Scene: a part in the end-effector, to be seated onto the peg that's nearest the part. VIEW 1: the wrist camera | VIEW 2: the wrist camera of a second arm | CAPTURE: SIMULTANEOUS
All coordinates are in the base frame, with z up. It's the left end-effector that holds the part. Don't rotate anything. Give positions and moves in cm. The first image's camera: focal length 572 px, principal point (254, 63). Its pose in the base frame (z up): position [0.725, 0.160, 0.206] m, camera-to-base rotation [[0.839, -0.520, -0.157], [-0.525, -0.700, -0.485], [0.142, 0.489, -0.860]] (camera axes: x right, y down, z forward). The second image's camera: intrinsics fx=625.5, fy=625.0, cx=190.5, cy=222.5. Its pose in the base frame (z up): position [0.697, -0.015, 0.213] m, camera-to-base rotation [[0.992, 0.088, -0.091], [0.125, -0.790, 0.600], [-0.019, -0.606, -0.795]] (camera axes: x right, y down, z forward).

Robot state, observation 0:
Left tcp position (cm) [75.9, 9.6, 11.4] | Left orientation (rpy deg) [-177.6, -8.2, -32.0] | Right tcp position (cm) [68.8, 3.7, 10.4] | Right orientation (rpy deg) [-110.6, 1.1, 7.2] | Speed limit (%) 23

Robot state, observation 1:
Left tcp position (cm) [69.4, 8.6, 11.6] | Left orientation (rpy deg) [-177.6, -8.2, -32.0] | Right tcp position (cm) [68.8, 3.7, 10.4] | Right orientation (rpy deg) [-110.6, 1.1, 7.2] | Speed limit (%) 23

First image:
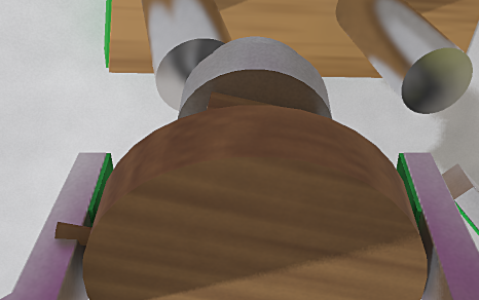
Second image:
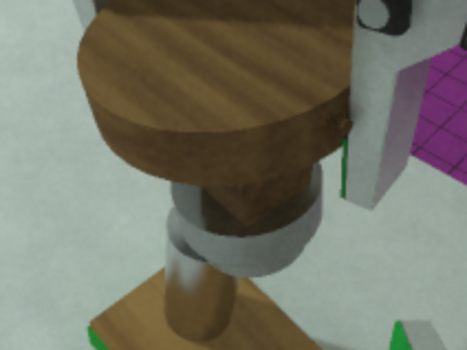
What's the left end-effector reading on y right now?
8.6 cm

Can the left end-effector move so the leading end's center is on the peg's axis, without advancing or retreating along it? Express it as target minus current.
[-1.2, 0.6, 0.1]

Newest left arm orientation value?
[-177.6, -8.2, -32.0]

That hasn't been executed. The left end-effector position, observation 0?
[75.9, 9.6, 11.4]

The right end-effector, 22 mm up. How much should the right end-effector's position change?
[0.0, 0.0, 2.2]
